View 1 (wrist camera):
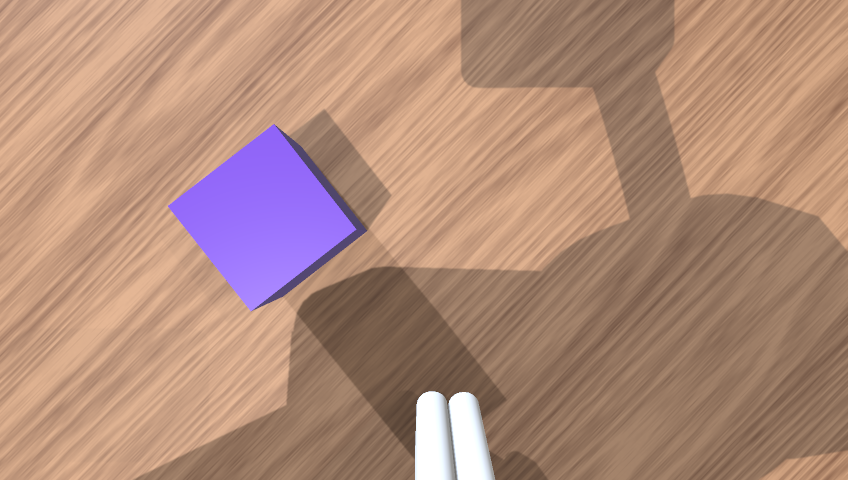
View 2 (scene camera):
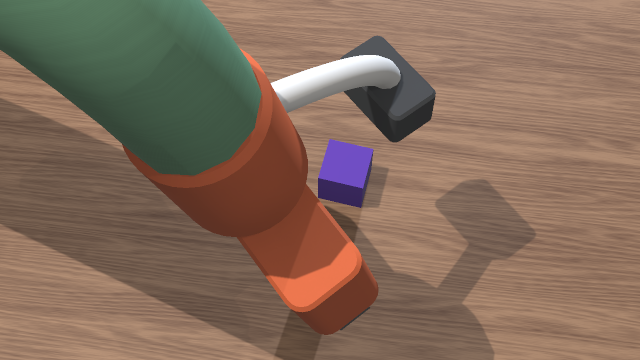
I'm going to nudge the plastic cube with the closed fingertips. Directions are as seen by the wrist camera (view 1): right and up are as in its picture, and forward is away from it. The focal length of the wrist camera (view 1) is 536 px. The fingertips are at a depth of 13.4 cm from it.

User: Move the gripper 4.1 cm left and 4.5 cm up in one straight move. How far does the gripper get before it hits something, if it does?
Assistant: About 4.2 cm

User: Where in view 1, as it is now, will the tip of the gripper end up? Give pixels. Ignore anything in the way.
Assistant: (281, 248)

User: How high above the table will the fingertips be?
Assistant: 0.8 cm

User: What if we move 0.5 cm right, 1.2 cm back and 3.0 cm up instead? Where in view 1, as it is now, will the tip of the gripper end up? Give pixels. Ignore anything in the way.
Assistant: (471, 313)

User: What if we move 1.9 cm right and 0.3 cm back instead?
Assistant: (523, 431)

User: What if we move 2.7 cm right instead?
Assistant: (553, 427)
